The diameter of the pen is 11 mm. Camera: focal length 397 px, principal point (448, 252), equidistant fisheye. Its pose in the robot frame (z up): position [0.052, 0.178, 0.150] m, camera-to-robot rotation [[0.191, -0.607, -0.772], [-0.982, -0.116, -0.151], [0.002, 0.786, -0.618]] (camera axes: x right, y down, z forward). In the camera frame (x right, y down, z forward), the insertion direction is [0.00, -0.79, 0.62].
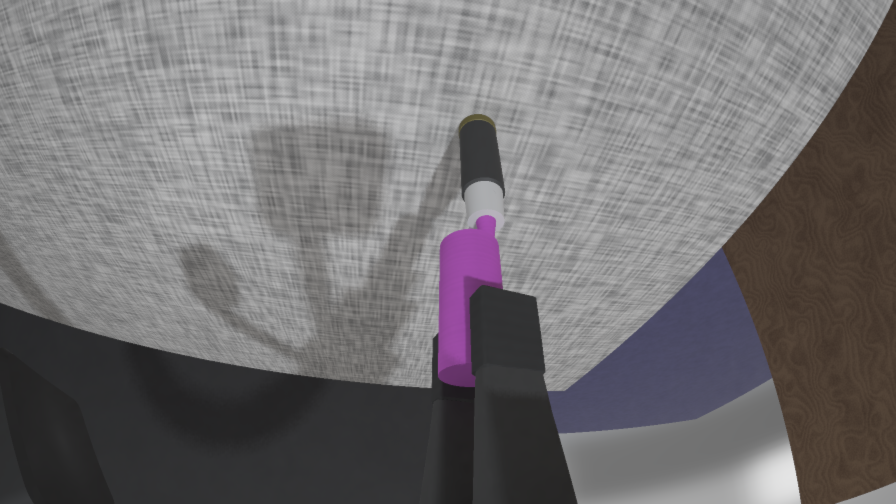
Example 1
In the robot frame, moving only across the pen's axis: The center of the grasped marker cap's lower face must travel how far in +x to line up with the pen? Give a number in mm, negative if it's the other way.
+2.7
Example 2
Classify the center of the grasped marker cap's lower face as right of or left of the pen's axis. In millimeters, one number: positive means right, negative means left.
-4.8
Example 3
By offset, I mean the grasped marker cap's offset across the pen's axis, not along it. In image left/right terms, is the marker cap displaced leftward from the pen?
Yes
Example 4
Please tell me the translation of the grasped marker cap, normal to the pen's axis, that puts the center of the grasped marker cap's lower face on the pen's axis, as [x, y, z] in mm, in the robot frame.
[2.7, -4.2, 0.0]
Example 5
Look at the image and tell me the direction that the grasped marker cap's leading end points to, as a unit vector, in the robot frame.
[0.01, 0.00, -1.00]
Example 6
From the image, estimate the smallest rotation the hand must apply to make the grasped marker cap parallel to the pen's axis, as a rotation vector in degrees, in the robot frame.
[0, 0, 0]
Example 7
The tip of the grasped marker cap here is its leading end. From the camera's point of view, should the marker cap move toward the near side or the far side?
Toward the near side.
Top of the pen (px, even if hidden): (487, 242)
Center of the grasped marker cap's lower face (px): (469, 247)
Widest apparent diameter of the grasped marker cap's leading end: 59 px
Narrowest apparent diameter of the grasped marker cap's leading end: 37 px
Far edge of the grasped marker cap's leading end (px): (470, 264)
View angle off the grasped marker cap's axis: 51.5 degrees
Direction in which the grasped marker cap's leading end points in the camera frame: [0.00, -0.79, 0.61]
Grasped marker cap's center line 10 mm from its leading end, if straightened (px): (470, 279)
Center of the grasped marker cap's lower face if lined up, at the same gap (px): (487, 242)
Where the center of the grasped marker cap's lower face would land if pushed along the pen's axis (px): (469, 246)
